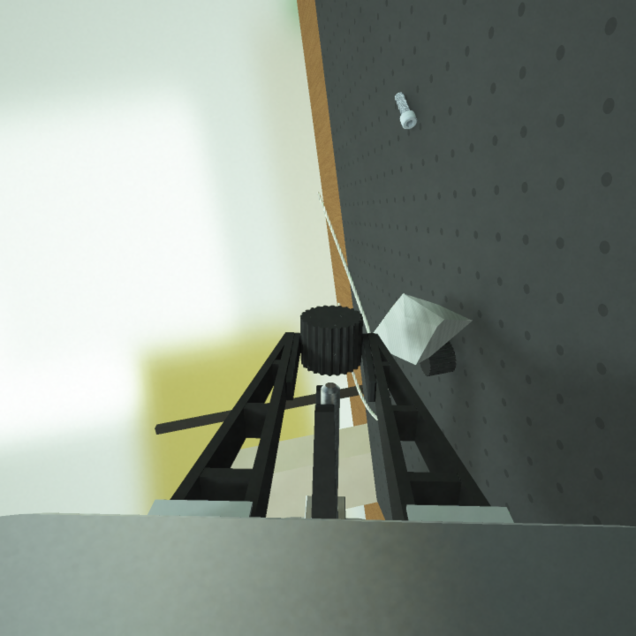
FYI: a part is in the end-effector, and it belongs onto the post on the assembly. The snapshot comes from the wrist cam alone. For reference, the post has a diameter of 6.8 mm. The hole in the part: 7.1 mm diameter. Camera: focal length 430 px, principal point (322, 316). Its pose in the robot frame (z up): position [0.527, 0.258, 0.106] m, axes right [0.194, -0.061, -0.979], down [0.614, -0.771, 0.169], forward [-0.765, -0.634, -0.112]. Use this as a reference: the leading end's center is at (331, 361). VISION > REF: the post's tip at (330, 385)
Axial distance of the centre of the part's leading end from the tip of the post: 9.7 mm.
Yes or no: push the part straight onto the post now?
Yes. It's lined up and straight, so guide it straight on.
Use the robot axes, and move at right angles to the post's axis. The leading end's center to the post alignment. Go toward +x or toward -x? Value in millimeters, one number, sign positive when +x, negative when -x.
0.0
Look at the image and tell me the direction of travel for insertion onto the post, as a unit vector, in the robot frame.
[0.28, -0.95, 0.12]
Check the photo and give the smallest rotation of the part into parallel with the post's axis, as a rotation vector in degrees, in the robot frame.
[0, 0, 0]
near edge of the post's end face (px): (330, 388)
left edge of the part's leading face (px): (303, 360)
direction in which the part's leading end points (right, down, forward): [0.00, 0.93, 0.38]
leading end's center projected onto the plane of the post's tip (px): (330, 385)
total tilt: 0°
